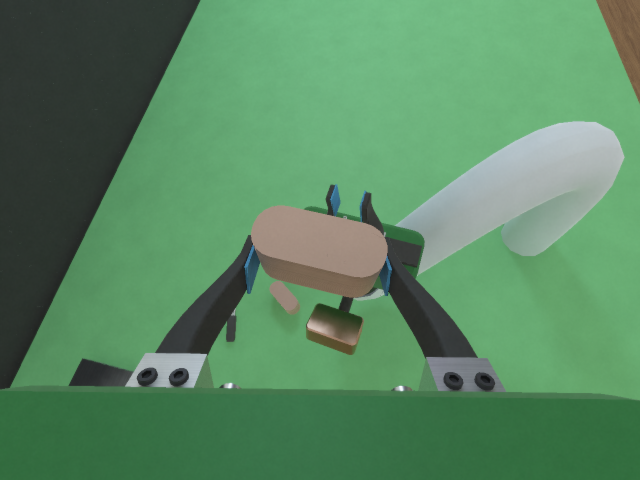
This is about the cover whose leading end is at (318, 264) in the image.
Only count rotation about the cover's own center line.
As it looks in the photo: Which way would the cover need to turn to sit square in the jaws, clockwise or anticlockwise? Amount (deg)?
Anticlockwise, 13°
